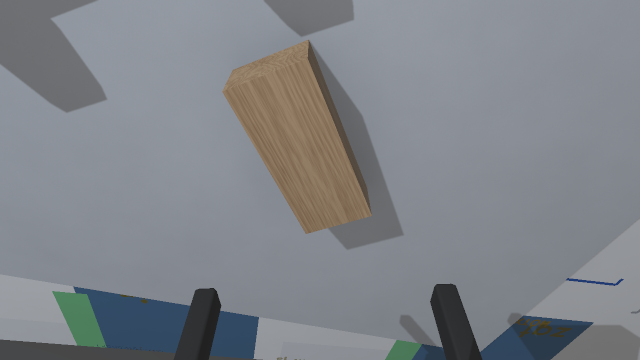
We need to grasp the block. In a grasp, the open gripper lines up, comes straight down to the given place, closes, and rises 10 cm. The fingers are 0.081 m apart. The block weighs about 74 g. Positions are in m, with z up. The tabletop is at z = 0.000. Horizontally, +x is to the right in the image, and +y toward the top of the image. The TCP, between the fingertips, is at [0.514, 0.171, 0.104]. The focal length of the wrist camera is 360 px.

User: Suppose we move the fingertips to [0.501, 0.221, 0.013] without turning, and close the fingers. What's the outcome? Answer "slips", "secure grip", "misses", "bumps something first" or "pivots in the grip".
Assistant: secure grip

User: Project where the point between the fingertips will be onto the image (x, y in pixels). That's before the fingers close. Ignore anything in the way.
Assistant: [296, 75]

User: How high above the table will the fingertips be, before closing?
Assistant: 0.013 m

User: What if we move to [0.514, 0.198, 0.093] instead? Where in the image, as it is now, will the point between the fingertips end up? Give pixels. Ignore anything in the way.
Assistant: [325, 221]

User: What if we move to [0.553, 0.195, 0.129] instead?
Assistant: [460, 314]

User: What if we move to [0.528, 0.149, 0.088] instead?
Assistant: [353, 291]

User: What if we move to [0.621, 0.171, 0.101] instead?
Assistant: [598, 283]

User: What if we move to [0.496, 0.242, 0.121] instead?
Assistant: [251, 168]

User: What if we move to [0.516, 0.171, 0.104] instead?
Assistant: [330, 293]

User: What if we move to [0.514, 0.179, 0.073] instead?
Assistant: [324, 220]
